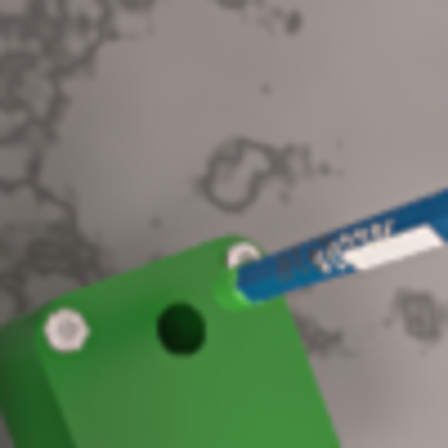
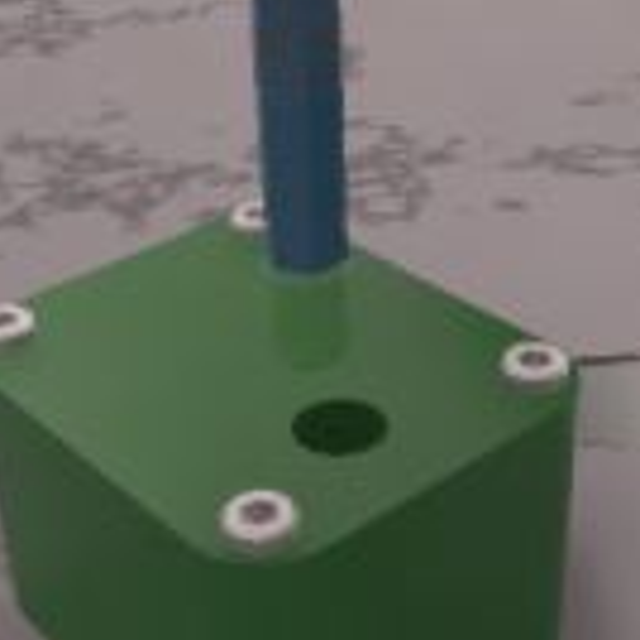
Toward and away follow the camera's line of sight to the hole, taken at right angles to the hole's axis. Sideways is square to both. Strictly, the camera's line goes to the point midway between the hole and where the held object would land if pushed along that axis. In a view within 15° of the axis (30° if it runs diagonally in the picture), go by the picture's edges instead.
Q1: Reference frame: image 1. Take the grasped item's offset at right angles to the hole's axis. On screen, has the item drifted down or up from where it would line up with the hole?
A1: Up
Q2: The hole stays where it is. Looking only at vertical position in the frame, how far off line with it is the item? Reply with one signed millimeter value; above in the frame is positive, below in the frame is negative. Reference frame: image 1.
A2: +4 mm
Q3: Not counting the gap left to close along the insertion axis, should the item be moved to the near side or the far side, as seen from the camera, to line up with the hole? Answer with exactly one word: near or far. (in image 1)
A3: near
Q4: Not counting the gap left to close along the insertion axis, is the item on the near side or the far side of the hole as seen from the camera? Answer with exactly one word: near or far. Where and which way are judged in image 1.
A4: far
